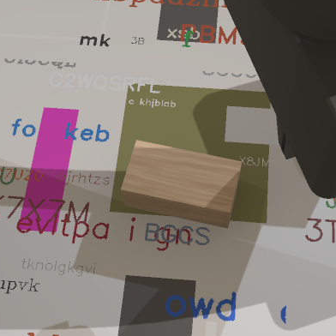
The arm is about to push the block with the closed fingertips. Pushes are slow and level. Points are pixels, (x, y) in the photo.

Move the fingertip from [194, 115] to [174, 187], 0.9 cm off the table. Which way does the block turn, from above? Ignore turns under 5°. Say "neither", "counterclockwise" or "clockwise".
counterclockwise
